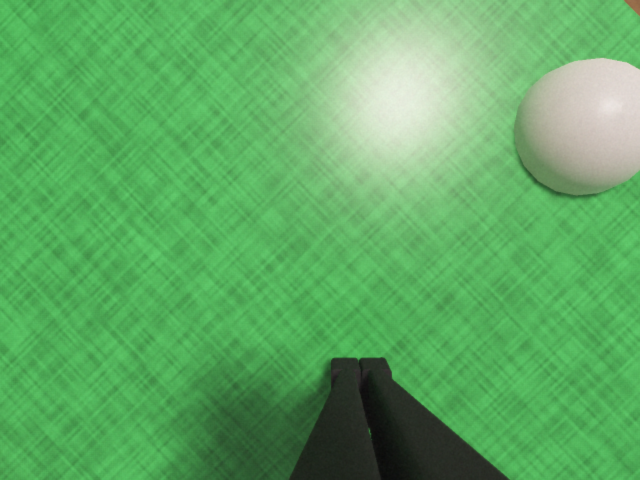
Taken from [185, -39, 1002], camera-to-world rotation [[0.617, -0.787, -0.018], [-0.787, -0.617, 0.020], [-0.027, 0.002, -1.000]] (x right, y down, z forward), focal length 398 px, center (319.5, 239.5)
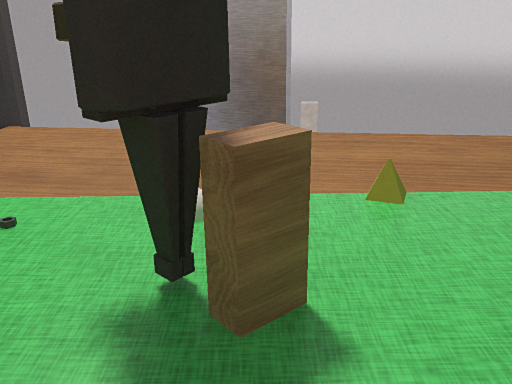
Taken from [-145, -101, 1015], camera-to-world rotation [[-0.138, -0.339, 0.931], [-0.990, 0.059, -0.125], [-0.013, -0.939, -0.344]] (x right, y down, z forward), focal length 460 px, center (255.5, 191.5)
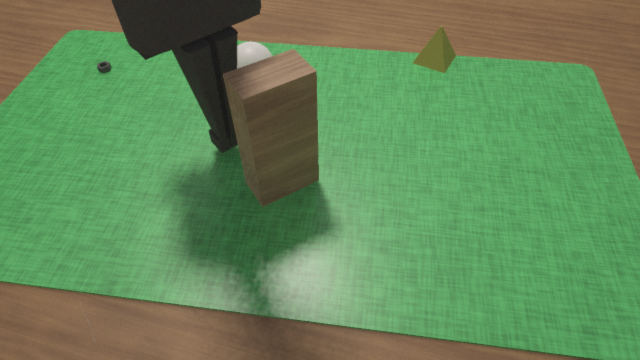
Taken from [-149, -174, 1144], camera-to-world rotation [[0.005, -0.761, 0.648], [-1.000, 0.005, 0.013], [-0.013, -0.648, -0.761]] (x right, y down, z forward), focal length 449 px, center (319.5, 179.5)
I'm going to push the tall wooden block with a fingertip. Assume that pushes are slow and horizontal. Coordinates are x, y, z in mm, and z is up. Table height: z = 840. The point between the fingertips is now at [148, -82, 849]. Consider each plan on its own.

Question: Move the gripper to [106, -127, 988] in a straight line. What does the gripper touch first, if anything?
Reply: The tall wooden block

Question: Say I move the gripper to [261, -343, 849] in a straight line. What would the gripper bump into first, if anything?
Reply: Nothing

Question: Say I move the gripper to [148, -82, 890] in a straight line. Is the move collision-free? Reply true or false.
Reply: true

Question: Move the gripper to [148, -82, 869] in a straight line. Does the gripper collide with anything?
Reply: No.
